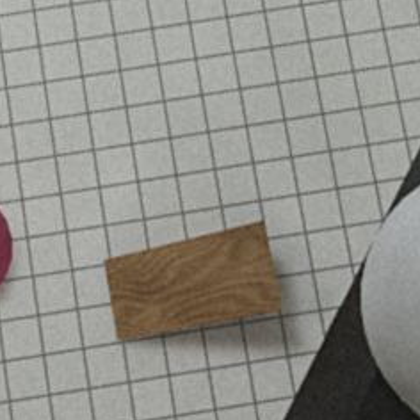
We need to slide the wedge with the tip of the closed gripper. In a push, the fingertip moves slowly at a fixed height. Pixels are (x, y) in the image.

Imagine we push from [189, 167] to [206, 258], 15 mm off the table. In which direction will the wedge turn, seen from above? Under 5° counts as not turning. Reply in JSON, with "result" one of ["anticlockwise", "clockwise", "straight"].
{"result": "straight"}
